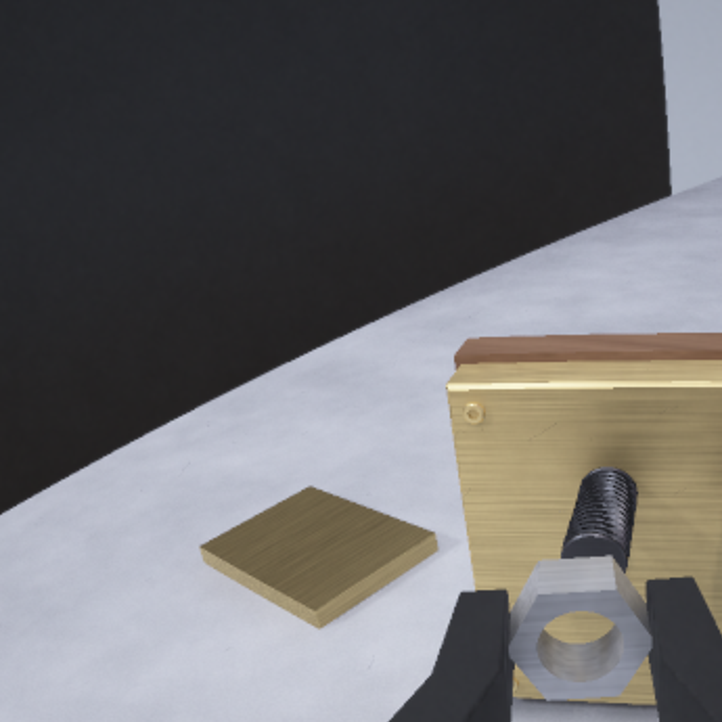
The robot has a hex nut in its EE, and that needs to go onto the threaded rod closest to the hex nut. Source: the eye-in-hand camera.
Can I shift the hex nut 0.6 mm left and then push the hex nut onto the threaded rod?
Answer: No. That move goes the wrong way. Swing the hex nut's back end 9° left and 6° away from the camera, pivoting on its leading end. Move the hex nut 0.6 mm right. Then guide it straight on.
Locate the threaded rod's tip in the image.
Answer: [593, 563]
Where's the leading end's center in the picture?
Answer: [578, 610]
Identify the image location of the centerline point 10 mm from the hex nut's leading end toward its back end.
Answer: [580, 646]
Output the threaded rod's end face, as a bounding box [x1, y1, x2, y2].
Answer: [560, 534, 626, 590]
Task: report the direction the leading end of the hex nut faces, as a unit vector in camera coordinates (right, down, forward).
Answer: [0.04, -0.42, 0.91]
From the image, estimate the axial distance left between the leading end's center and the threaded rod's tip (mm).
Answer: 14.6 mm
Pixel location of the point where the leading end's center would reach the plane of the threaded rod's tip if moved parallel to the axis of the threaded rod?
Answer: [590, 559]
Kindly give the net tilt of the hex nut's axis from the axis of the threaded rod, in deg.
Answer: 11°
